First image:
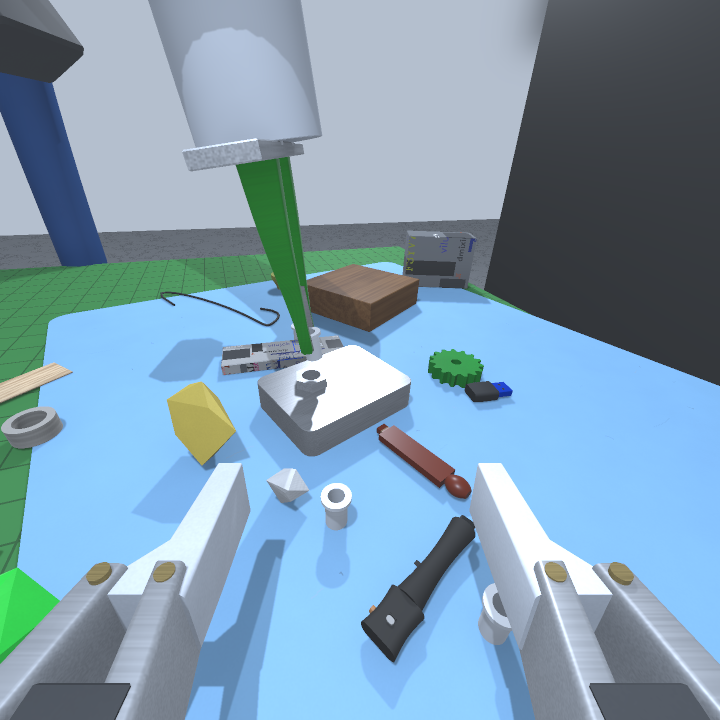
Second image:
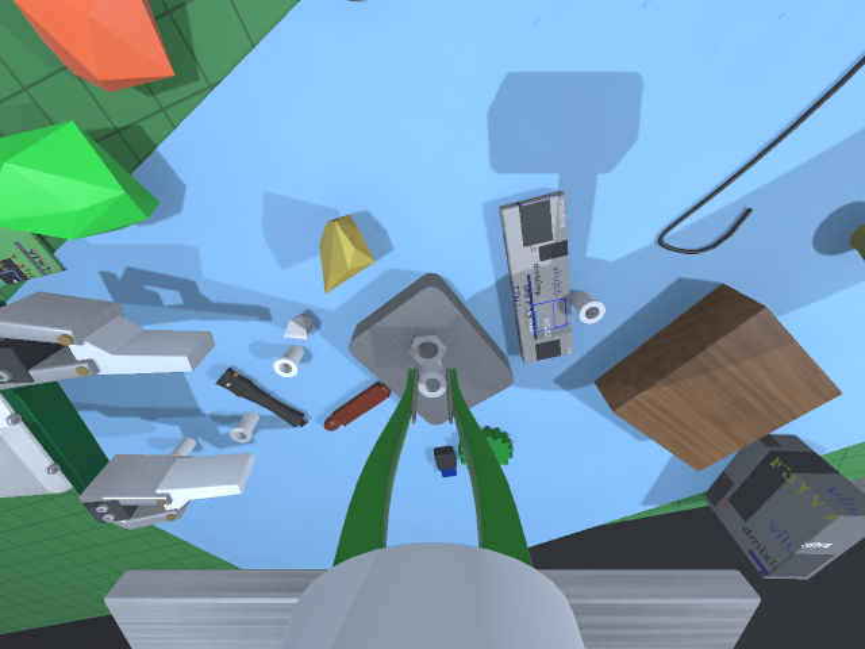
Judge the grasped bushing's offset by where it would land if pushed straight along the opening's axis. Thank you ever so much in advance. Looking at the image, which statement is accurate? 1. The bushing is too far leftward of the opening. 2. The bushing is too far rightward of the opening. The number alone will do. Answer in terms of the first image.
2
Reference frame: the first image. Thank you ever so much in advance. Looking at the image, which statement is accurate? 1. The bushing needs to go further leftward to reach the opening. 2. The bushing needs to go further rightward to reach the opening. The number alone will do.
1
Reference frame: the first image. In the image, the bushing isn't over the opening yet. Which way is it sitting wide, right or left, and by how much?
Right, 2.7 mm
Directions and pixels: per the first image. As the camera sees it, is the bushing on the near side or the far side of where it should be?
the far side
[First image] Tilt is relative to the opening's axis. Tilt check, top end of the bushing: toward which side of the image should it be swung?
Right
